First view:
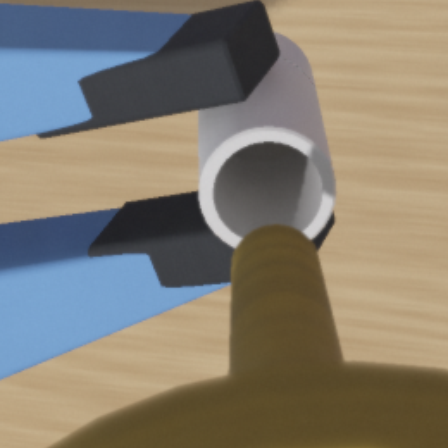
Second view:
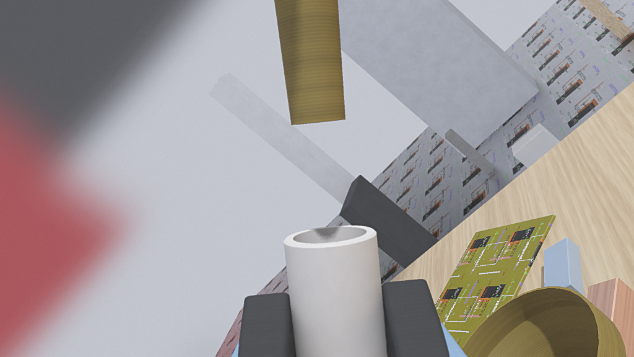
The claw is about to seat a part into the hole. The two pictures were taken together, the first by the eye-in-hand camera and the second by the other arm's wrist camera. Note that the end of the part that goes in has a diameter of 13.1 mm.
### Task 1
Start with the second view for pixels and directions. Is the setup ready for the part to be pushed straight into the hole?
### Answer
Yes. It's lined up and straight, so push it straight in.
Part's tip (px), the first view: (275, 264)
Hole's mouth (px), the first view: (267, 193)
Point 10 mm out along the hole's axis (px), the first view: (271, 224)
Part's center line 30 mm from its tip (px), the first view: (289, 391)
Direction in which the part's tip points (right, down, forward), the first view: [-0.04, -0.49, 0.87]
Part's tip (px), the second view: (318, 122)
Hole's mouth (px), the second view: (329, 234)
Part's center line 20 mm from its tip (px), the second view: (307, 16)
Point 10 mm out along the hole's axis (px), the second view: (324, 184)
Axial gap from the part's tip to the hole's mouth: 21.9 mm
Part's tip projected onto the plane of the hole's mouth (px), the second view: (329, 234)
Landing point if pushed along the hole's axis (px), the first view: (267, 193)
